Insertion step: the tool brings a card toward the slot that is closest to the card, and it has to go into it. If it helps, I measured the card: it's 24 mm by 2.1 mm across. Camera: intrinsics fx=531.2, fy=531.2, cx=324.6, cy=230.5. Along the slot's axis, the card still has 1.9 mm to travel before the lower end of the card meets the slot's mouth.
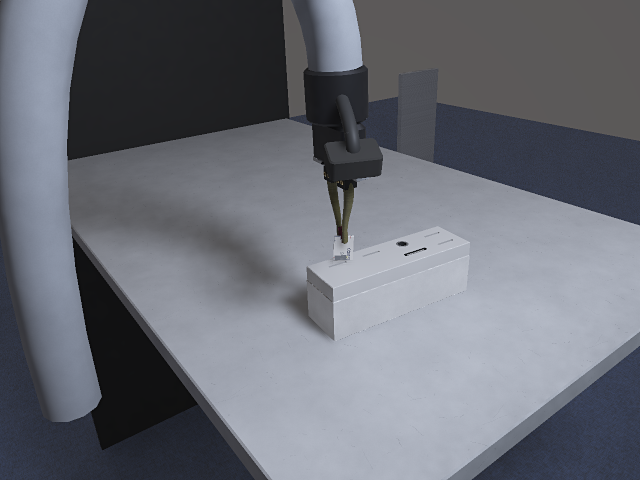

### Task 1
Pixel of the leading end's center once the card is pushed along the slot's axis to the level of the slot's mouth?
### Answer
(342, 261)

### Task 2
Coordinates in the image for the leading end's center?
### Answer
(342, 259)

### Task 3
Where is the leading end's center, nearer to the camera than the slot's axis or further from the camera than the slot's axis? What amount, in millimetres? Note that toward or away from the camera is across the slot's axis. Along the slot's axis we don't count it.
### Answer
Can't tell exactly from this view: probably between 4 mm further and 15 mm further. I'd look again from closer, or from another side.

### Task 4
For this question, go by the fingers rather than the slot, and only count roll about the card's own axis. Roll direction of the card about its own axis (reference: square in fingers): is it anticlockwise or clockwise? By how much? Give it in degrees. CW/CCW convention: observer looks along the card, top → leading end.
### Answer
Clockwise, 25.8 deg

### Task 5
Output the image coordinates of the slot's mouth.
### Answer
(337, 264)

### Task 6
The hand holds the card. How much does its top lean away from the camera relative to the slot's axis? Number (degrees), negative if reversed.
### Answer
2.9

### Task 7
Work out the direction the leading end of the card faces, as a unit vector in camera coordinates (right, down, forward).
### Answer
[-0.03, 0.93, 0.37]

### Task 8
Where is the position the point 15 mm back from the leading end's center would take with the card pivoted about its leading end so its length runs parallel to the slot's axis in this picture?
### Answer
(342, 249)

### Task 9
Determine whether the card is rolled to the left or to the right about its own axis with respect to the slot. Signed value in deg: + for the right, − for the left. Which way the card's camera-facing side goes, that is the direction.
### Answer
-25.8

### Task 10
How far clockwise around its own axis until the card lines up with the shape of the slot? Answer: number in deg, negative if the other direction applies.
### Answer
-25.8
